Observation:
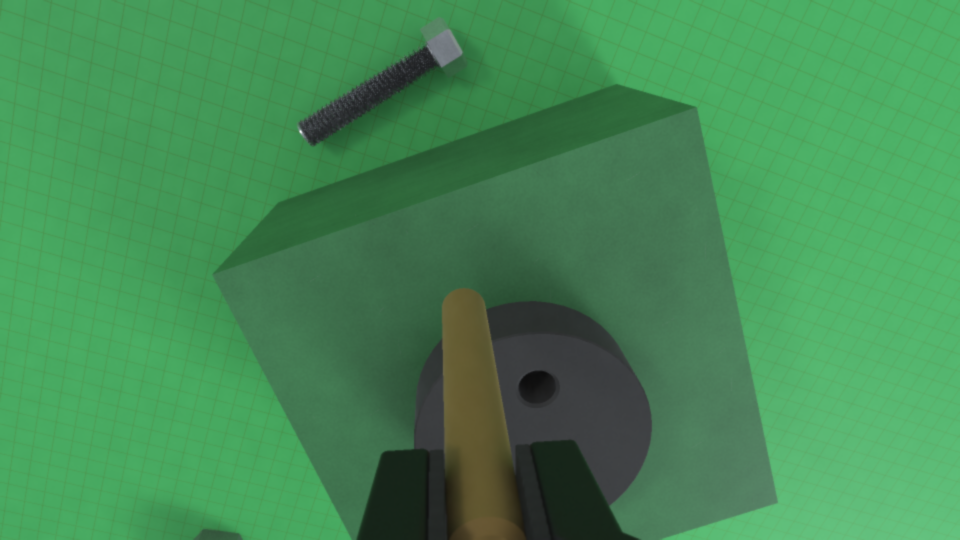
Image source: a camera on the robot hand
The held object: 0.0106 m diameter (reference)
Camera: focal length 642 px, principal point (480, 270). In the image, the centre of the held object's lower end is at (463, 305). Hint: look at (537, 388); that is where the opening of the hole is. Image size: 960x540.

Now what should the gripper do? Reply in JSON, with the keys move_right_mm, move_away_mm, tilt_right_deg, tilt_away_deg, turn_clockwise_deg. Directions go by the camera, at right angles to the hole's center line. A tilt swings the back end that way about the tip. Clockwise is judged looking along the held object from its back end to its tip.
{"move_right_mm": 15.0, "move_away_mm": 41.1, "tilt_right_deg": 0, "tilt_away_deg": 0, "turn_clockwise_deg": 0}
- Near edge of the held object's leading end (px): (460, 292)
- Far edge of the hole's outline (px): (540, 404)
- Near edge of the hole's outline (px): (534, 372)
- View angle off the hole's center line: 32 degrees
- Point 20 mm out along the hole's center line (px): (548, 427)
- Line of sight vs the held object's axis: 24 degrees
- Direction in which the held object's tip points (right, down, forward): [-0.06, -0.35, 0.94]
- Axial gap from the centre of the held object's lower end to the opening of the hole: 21.3 mm
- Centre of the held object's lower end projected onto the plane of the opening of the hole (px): (460, 275)
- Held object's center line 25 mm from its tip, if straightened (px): (468, 353)
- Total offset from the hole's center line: 43.7 mm
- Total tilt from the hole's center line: 0 degrees
